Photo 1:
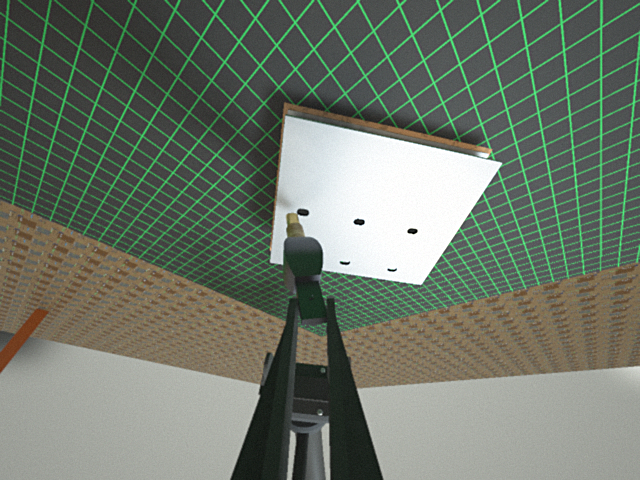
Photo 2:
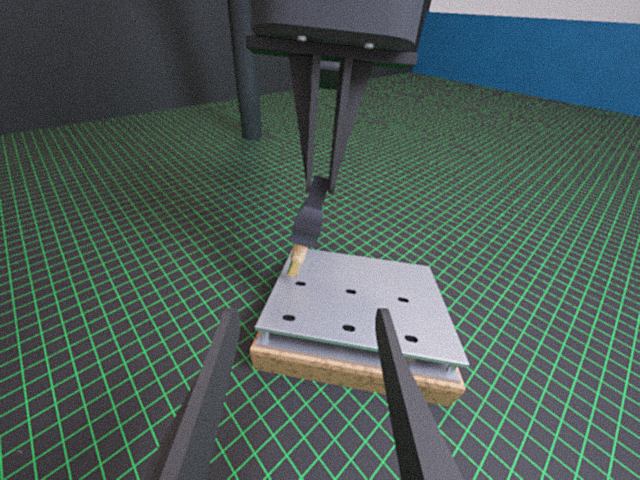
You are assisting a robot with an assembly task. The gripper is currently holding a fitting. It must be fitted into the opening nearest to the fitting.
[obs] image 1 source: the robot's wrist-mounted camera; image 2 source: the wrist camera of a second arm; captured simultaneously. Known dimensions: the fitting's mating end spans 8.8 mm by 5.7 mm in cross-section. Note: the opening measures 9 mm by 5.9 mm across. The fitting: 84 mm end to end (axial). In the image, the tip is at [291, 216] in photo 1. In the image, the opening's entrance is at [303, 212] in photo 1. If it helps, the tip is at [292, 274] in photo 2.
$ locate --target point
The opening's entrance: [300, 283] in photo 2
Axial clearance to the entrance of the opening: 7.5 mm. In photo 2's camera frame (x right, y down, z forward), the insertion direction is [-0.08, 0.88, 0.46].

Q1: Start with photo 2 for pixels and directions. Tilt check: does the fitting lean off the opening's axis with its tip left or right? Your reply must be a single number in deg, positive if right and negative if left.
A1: -12

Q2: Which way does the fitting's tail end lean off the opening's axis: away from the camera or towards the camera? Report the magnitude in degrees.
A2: Towards, 1 deg

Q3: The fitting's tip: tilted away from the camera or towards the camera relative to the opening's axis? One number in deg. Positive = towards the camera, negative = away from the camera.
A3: -1

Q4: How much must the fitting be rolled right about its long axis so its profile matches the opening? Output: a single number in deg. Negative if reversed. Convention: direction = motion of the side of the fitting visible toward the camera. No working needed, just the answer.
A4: -5

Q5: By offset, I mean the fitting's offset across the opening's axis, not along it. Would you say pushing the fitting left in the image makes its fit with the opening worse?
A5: Yes

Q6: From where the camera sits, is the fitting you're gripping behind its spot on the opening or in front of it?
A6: Behind

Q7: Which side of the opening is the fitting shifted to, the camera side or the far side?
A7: The far side, 1.4 mm.
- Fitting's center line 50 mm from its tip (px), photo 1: [302, 265]
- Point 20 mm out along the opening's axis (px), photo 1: [301, 228]
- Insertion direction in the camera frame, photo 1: [0.00, -0.61, 0.79]
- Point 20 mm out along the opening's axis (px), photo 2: [301, 263]
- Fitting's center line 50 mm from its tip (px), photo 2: [308, 221]
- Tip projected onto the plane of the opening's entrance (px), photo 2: [291, 282]
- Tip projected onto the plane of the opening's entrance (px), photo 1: [292, 210]
